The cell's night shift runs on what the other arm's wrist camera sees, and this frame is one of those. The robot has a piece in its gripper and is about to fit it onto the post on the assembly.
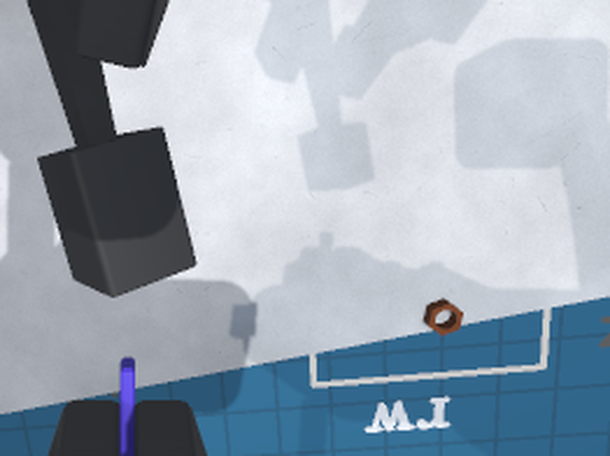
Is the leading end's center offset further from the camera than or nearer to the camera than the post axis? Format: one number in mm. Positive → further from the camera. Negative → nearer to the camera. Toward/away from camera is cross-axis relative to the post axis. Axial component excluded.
-6.7
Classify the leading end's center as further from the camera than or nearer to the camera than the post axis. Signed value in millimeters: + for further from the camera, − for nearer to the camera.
-6.7
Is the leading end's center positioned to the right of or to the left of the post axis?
Right
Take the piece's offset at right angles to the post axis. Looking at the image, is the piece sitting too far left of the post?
No
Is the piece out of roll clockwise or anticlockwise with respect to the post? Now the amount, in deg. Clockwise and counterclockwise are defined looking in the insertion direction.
23° anticlockwise
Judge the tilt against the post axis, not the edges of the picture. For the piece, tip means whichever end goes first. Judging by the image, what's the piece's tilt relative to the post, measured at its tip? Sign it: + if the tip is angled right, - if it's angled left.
15°
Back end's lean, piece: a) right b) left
b
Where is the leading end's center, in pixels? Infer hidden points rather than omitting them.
(132, 273)
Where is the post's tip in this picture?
(127, 362)
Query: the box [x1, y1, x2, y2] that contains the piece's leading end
[72, 252, 200, 299]
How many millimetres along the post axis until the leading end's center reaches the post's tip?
16.7 mm
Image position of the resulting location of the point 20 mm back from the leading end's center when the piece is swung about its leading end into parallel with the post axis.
(132, 134)
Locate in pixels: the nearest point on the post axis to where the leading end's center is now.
(127, 263)
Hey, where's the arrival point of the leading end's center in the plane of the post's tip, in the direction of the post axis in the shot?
(131, 378)
